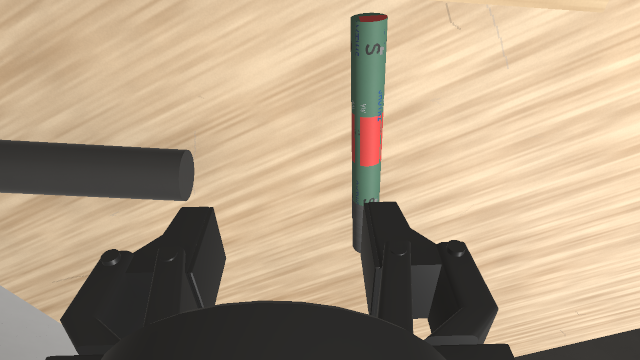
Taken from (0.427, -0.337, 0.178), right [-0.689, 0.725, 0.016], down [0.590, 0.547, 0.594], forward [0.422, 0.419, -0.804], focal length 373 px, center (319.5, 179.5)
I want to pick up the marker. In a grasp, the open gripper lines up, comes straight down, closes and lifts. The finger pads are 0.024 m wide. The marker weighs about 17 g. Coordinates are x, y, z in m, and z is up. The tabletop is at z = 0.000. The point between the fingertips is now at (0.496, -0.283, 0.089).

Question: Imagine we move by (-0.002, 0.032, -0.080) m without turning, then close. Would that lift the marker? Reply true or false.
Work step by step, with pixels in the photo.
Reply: Open fingertips: (302, 154) and (389, 151)
Their height above the table: 0.008 m
Way in: clear.
The fingers overlap it by 0.008 m from their tips.
Width at the pads: 0.015 m
Once gripped, the pads press on it about 5° from head-on.
Weight: about 17 g
Center of mass: (366, 154), 0.002 m horizontally from the middle of where it's gripped
The pads can hold that.
Answer: true
